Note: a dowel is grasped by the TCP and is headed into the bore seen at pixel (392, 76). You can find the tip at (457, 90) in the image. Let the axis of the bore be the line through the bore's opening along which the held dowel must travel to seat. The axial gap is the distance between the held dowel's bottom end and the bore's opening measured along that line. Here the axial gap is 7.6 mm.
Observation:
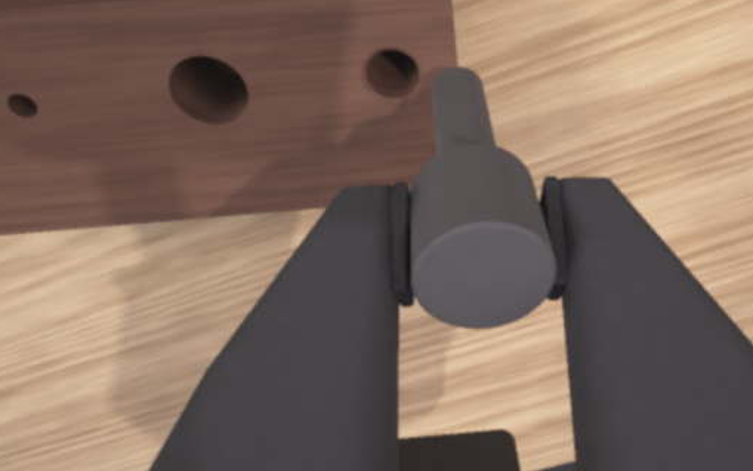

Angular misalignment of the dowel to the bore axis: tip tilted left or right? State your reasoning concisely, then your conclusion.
Tip at (457, 90)
50 mm back along its center line: (484, 279)
If it were straight, that would be at (469, 279)
The difference has a component of 15.2 px right
At about 8.27 px/mm, that's 15.2 / 8.27 = 1.8 mm
Its back end leans asin(1.8 / 50) = 2° that way, so its tip points left
Final answer: Left
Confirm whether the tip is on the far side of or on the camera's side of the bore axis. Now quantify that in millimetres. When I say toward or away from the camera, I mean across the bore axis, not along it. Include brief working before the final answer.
Tip at (457, 90), bore at (392, 76)
Gap along the axis ≈ 7.6 mm
Pushed straight in, it lands at (456, 72)
Its miss has a component of 7.2 px towards the camera
Scale that way ≈ 4.72 px/mm
Offset = 7.2 / 4.72 = 1.5 mm
Final answer: Camera's side, 1.5 mm
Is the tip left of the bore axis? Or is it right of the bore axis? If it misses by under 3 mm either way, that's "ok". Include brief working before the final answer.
Tip at (457, 90), bore at (392, 76)
Gap along the axis ≈ 7.6 mm
Pushed straight in, it lands at (456, 72)
Its miss has a component of 64.3 px right
Scale that way ≈ 5.18 px/mm
Offset = 64.3 / 5.18 = 12.4 mm
Final answer: Right
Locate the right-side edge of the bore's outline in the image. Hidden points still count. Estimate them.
(419, 77)
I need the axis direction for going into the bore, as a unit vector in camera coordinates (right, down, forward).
[-0.07, -0.57, 0.82]
